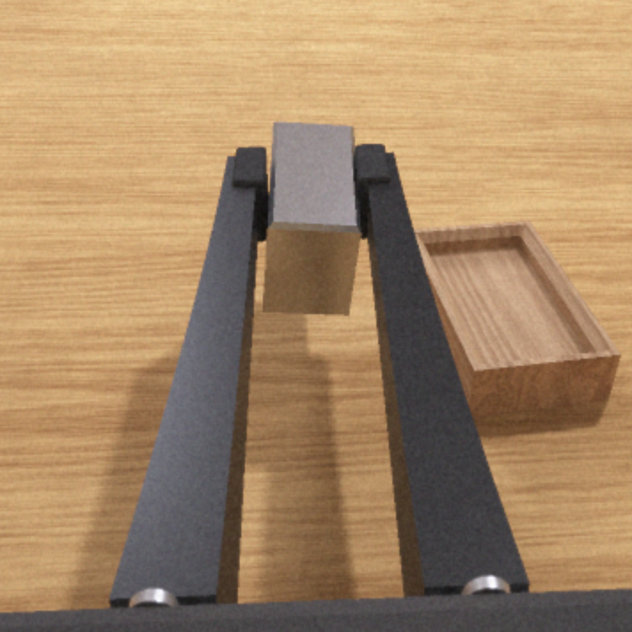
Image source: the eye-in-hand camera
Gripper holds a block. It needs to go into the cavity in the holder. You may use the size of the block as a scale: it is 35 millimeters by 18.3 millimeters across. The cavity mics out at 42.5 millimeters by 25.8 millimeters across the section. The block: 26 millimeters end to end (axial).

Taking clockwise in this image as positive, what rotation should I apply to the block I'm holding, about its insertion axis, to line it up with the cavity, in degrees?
-10.2°
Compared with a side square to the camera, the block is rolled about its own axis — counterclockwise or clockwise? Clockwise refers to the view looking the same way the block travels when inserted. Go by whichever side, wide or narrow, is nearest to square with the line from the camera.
counterclockwise
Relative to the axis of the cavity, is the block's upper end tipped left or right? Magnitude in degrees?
2.6 degrees right
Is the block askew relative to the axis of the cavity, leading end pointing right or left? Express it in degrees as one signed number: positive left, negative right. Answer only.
2.6
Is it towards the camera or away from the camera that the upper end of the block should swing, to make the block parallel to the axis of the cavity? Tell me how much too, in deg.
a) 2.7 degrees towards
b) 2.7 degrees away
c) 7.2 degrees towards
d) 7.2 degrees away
d
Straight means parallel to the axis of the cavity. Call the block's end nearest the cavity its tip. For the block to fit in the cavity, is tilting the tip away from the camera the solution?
No
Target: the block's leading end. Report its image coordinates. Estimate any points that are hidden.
(305, 258)
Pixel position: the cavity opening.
(505, 286)
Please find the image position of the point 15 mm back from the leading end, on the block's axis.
(310, 208)
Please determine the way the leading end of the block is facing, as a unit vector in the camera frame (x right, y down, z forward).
[-0.09, 0.81, 0.58]
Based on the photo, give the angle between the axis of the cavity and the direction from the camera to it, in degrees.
53.0
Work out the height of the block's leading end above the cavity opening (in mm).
4.8
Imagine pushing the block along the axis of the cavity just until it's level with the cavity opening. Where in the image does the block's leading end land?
(304, 275)
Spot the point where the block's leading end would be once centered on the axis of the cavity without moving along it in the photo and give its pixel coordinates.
(508, 270)
